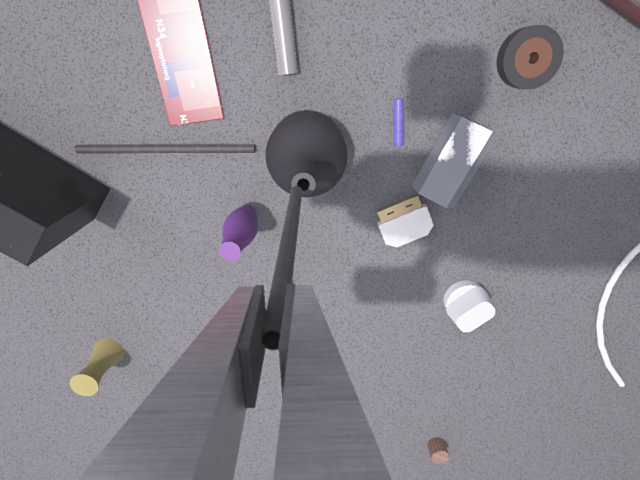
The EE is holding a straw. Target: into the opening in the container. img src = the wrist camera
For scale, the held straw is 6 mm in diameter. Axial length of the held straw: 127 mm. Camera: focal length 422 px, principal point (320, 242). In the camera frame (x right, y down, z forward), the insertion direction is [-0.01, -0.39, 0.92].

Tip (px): (296, 191)
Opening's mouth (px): (303, 184)
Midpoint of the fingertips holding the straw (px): (277, 310)
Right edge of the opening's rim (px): (309, 185)
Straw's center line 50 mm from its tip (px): (291, 226)
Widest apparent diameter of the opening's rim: 13 px
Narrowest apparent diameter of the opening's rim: 13 px
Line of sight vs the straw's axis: 16°
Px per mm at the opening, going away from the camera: 1.9
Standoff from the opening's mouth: 0.9 mm
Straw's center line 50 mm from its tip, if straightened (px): (291, 226)
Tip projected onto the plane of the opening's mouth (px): (296, 191)
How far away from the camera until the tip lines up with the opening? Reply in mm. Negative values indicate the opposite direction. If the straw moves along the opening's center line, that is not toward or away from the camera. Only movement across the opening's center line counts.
-4.0
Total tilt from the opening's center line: 0°
